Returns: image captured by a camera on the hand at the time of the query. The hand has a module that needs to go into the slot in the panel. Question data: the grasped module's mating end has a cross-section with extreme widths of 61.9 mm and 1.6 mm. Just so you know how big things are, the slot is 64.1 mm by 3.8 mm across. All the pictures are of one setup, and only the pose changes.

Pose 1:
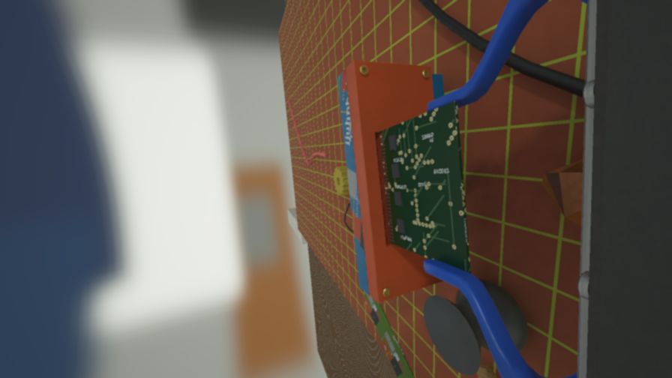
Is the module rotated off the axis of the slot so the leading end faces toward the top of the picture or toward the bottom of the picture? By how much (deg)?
0 degrees

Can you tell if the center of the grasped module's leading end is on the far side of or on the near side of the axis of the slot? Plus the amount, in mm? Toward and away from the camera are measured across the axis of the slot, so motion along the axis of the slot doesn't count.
Far side, 0.5 mm

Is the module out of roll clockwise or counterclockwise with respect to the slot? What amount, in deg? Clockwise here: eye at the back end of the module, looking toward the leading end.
0 degrees

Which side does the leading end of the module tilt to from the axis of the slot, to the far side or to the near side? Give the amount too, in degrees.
0 degrees

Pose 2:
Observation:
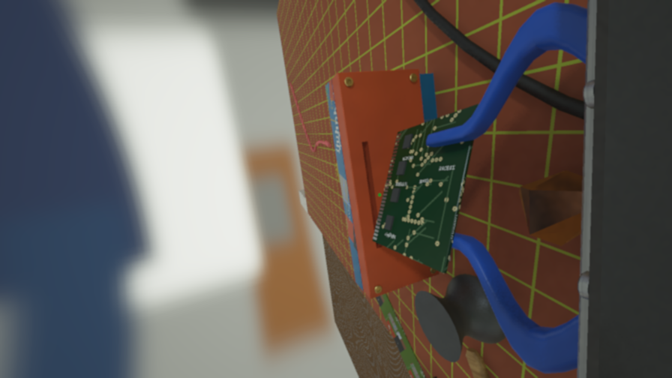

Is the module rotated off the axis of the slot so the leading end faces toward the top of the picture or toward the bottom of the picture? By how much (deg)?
Down, 5 degrees

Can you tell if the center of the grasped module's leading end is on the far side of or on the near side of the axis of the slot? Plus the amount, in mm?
Far side, 2.0 mm

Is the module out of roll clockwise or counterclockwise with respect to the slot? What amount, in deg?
Clockwise, 26 degrees

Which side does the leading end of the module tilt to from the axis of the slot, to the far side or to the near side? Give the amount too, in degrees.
Near side, 2 degrees

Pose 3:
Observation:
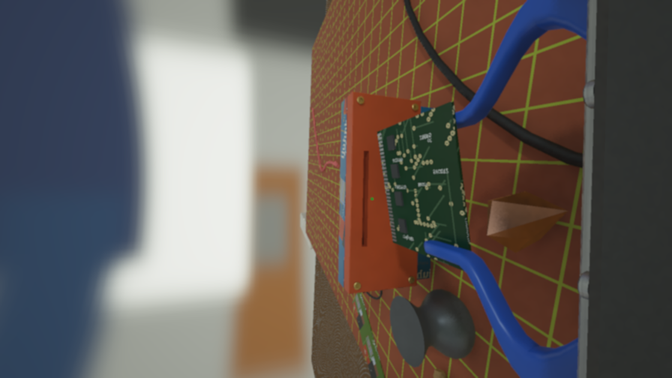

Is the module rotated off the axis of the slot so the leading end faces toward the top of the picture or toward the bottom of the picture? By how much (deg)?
0 degrees

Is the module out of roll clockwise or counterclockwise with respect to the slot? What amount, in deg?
Counterclockwise, 11 degrees

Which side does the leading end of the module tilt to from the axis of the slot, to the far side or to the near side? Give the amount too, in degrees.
Near side, 4 degrees

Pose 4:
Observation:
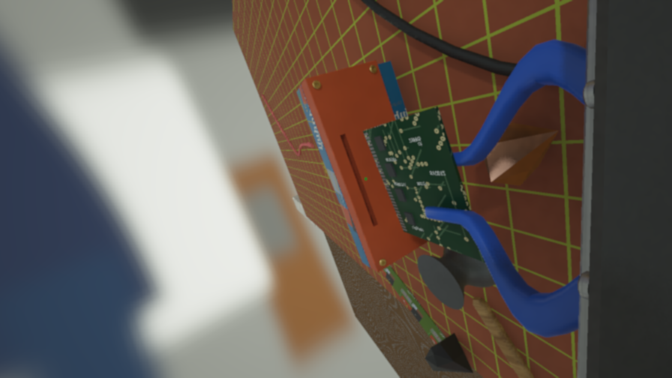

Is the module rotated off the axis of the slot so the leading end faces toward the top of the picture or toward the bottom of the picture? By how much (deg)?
Up, 3 degrees

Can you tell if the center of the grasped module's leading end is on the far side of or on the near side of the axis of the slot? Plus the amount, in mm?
Far side, 2.6 mm

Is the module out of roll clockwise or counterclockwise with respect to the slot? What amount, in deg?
Counterclockwise, 5 degrees

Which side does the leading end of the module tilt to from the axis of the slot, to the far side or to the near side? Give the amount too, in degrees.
Near side, 1 degree

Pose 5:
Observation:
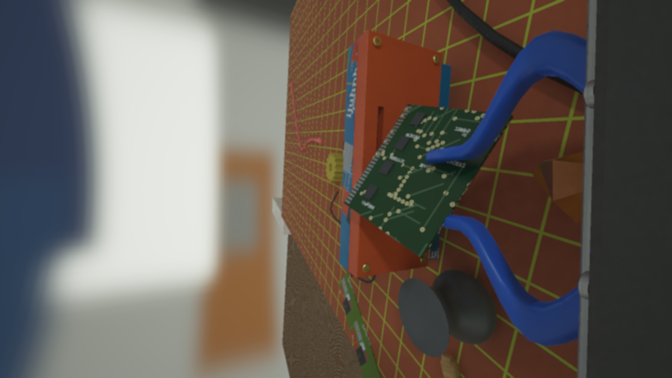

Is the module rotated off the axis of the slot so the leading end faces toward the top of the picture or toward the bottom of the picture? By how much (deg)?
Up, 17 degrees

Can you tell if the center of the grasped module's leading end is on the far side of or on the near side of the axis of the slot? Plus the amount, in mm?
Near side, 4.0 mm

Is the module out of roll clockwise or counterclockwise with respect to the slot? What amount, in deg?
Clockwise, 29 degrees

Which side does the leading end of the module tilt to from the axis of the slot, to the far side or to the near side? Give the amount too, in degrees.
Near side, 10 degrees

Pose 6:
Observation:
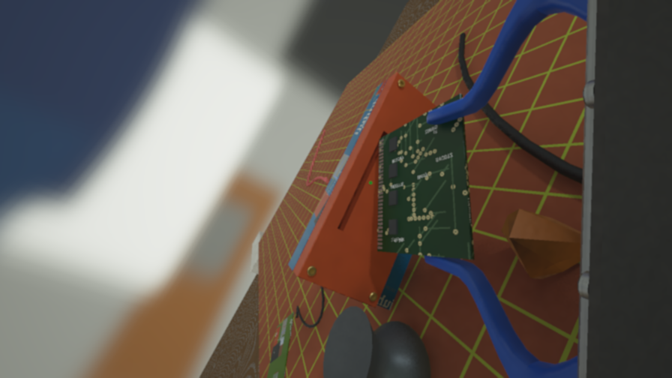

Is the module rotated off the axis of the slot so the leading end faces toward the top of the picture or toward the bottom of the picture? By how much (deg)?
Down, 9 degrees

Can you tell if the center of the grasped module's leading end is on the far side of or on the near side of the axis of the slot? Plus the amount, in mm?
Far side, 3.3 mm

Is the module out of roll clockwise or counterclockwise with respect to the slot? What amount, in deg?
Counterclockwise, 20 degrees

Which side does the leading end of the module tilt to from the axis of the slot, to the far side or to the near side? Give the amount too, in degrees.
Near side, 7 degrees

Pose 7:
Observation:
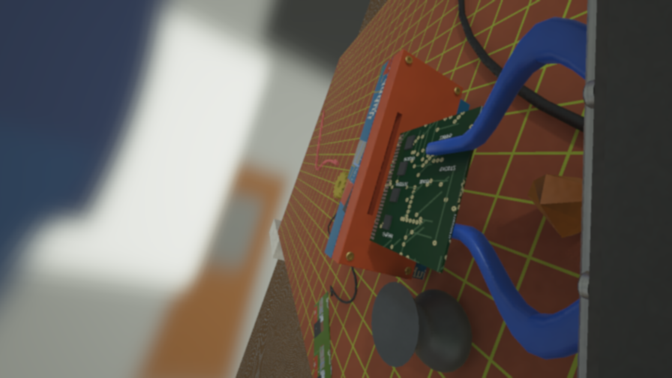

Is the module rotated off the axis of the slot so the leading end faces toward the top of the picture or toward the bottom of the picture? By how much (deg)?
0 degrees

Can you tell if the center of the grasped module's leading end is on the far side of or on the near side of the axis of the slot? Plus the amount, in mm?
Near side, 5.8 mm

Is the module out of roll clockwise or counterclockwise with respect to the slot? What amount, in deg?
0 degrees

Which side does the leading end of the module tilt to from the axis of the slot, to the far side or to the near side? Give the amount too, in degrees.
0 degrees

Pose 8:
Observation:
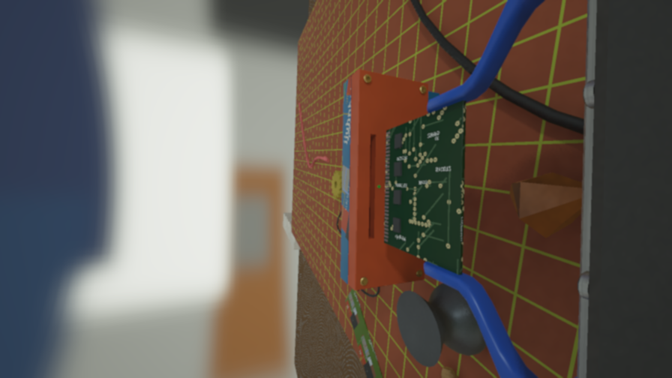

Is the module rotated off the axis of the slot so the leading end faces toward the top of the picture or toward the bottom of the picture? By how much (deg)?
0 degrees

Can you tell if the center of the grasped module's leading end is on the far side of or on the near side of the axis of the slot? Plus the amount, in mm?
0.0 mm

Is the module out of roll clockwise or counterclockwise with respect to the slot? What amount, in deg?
0 degrees

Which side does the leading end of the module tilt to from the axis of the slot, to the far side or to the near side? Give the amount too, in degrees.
0 degrees
